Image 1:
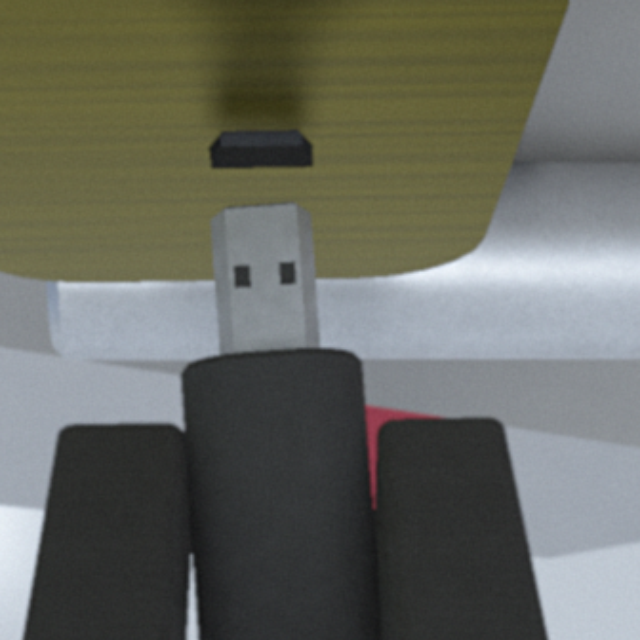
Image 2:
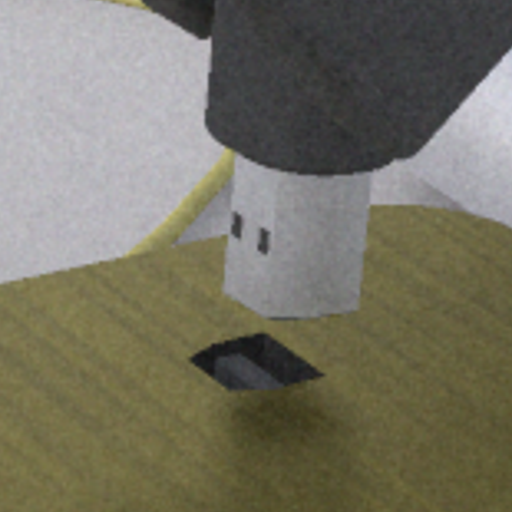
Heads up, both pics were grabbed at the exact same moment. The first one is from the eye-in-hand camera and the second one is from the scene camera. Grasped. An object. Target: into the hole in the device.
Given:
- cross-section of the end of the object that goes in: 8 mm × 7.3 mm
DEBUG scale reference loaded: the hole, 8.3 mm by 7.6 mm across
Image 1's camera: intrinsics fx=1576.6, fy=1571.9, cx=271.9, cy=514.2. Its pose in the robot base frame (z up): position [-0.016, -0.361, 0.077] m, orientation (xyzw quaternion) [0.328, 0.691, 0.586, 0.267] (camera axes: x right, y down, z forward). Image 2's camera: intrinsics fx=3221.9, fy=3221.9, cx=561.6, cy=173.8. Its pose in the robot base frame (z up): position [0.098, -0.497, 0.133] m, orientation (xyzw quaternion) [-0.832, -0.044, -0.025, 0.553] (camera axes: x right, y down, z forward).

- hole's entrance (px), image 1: (261, 149)
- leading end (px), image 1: (260, 216)
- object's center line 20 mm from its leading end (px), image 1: (278, 462)
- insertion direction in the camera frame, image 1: [-0.01, -0.99, 0.17]
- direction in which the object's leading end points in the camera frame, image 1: [-0.07, -0.99, 0.09]
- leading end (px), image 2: (285, 301)
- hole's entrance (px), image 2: (251, 364)
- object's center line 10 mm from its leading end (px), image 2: (298, 171)
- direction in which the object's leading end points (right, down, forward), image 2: [-0.12, 0.95, 0.30]
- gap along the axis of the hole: 4.6 mm
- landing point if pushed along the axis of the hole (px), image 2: (281, 357)
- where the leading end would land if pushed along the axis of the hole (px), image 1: (259, 162)
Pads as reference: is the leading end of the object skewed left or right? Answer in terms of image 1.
left
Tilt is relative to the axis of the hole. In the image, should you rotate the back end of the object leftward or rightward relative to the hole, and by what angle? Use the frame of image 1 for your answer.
Leftward, 3°
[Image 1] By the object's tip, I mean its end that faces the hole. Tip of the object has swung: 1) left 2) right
1
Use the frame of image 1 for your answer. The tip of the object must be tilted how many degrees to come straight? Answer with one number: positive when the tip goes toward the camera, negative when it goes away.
-5°
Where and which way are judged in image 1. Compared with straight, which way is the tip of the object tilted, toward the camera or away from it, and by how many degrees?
Toward the camera, 5°
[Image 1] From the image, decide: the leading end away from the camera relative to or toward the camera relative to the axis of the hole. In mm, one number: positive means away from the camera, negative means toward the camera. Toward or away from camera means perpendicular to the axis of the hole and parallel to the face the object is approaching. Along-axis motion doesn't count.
2.5
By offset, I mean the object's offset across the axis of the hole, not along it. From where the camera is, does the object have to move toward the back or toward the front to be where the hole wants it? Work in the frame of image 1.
front
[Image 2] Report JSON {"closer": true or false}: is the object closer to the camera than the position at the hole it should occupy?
{"closer": false}
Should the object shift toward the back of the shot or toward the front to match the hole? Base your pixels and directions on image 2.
Toward the front
